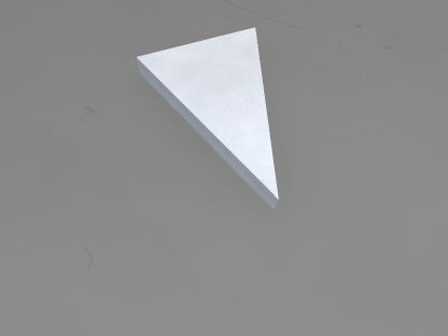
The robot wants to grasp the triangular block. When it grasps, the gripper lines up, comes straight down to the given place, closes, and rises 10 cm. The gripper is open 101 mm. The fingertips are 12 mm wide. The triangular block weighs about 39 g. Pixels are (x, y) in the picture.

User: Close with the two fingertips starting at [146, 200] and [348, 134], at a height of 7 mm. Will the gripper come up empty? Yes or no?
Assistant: No
